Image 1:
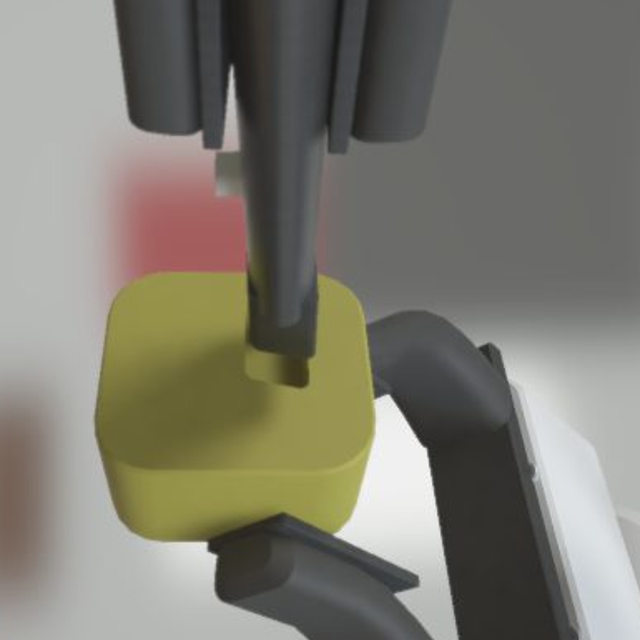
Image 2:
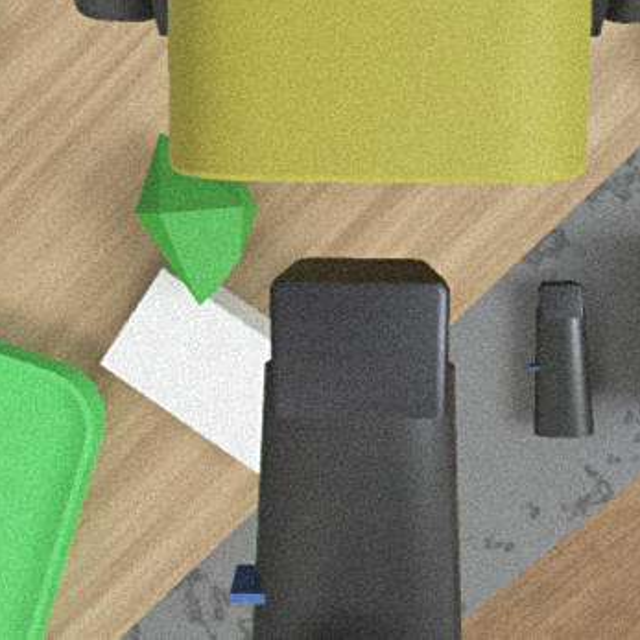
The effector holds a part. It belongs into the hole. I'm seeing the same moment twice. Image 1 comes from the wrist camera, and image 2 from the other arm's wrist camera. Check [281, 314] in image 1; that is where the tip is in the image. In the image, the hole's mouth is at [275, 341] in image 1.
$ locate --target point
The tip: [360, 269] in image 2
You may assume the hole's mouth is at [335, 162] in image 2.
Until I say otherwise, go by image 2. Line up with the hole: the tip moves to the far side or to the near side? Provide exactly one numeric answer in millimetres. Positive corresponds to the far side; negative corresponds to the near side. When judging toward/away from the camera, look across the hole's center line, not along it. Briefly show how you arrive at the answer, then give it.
Image 2: tip at [360, 269], hole at [335, 162]
Image 1: tip at [281, 314], hole at [275, 341]
Let g be the gap along the axis, d the offset away from image 2's camera, and s the offset to the right in image 2
s ≈ 2.2 mm
In image 2 it looks 9.3 mm out along the axis: 0.99 g - 0.11 d = 9.3
In image 1 it looks 0.4 mm across the axis (right is positive): -1.0 d + 0.06 s = 0.4
Solving: g = 9.4 mm, d = -0.3 mm
Answer: 0.3
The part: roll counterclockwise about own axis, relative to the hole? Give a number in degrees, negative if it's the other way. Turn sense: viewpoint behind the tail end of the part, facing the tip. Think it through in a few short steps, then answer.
Across its tip, its midline runs from [279, 268] to [441, 270]
Matched to the hole, that would run from [279, 268] to [441, 270]
So it's rolled about 0°
Answer: 0
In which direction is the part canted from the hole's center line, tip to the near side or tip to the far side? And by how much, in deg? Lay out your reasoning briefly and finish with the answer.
Tip at [360, 269]
30 mm back along its center line: [357, 590]
If it were straight, that would be at [357, 599]
The difference has a component of 8.8 px to the far side
At about 6.55 px/mm, that's 8.8 / 6.55 = 1.3 mm
Its tail end leans asin(1.3 / 30) = 2° that way, so its tip points to the near side
Answer: near side, 2°
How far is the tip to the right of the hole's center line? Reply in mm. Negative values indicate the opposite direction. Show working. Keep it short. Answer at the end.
Tip at [360, 269], hole at [335, 162]
Gap along the axis ≈ 9.3 mm
Pushed straight in, it lands at [361, 162]
Its miss has a component of 26.0 px right
Scale that way ≈ 11.71 px/mm
Offset = 26.0 / 11.71 = 2.2 mm
Answer: 2.2
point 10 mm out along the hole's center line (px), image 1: [279, 297]
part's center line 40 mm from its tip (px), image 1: [281, 56]
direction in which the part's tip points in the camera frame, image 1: [0.03, 0.66, 0.75]
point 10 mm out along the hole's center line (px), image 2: [334, 276]
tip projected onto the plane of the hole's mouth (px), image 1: [278, 354]
